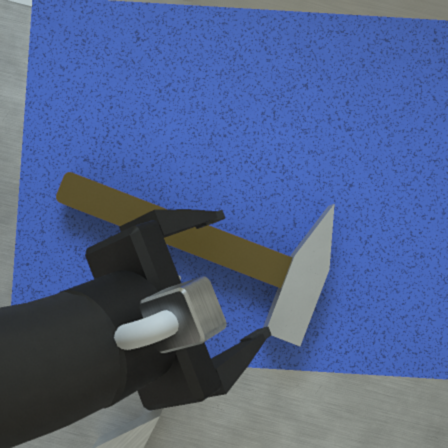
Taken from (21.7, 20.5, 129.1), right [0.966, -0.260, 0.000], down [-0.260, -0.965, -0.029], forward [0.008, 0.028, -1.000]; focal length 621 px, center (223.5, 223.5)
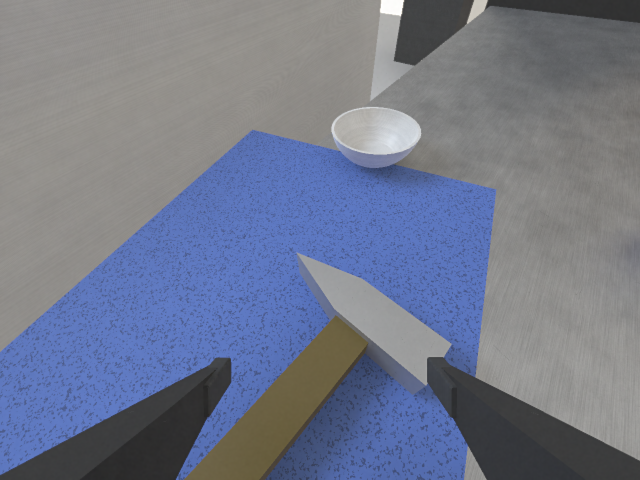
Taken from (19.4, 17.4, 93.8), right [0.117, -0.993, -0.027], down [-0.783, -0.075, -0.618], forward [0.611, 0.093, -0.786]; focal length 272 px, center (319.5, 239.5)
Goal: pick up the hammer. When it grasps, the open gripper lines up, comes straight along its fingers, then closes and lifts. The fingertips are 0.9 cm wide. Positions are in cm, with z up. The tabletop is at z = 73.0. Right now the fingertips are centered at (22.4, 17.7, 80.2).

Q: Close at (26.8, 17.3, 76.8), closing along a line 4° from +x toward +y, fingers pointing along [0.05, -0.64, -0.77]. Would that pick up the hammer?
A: No
